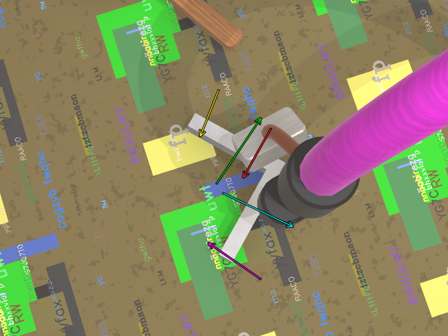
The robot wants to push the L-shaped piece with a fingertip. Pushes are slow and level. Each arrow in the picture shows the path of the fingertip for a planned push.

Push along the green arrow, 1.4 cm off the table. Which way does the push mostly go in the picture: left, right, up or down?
up

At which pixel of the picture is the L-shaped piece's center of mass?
(242, 180)

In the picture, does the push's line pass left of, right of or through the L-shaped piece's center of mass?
Left of it

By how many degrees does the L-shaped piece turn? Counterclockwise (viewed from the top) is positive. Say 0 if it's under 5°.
-24
